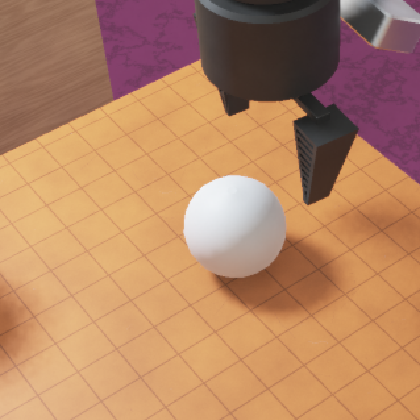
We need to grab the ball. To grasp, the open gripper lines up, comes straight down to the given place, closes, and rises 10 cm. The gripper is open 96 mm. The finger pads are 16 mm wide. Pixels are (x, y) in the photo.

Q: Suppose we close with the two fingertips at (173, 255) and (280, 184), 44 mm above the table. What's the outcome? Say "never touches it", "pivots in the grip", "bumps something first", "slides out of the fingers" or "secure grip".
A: secure grip
